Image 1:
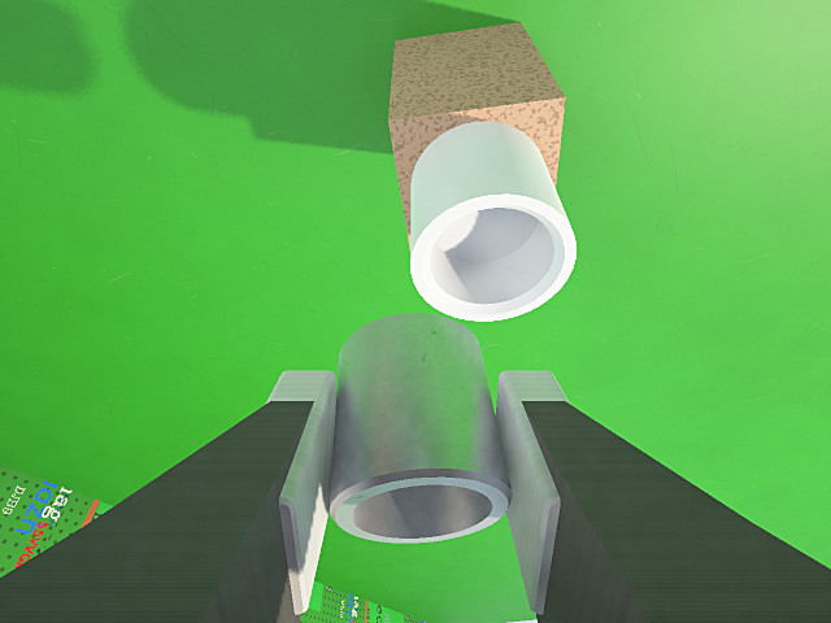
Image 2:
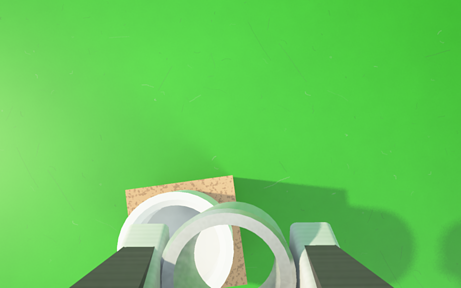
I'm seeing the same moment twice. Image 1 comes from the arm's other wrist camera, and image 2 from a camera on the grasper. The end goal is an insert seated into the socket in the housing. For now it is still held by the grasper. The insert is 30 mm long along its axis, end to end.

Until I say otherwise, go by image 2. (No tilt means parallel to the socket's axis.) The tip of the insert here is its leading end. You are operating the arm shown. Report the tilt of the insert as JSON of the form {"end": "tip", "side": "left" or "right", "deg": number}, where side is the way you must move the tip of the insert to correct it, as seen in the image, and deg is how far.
{"end": "tip", "side": "left", "deg": 4}
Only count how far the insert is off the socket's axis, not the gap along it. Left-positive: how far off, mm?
-19.4 mm
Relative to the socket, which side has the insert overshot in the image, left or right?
Right
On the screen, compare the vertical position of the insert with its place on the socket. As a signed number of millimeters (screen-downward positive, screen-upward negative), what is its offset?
-3.1 mm
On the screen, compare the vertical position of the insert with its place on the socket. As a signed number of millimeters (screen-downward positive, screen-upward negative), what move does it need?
+3.1 mm
